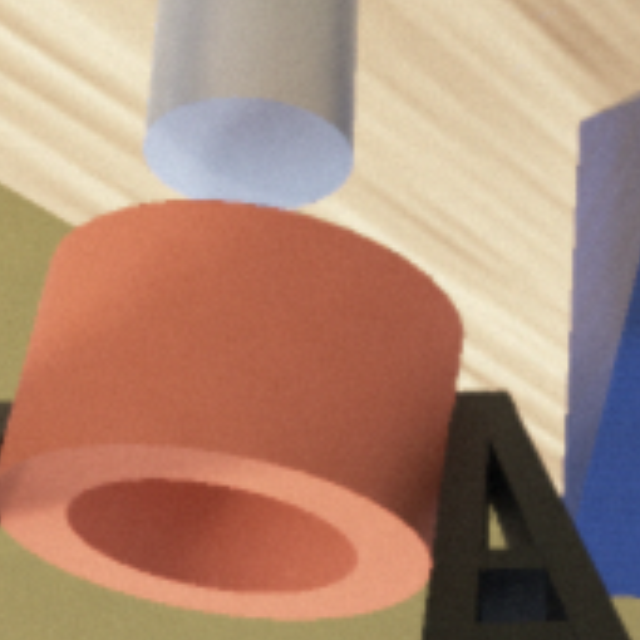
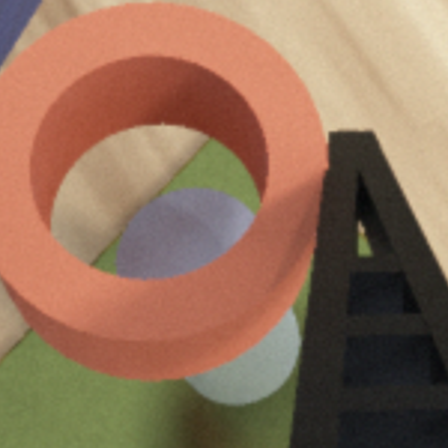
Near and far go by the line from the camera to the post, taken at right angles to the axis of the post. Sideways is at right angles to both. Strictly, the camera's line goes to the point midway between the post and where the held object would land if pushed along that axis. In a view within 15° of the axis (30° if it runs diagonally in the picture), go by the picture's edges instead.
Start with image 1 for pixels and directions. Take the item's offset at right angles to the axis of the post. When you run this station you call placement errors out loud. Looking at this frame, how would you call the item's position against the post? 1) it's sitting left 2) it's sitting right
2
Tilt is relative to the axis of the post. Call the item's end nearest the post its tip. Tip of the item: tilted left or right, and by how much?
Right by 7°
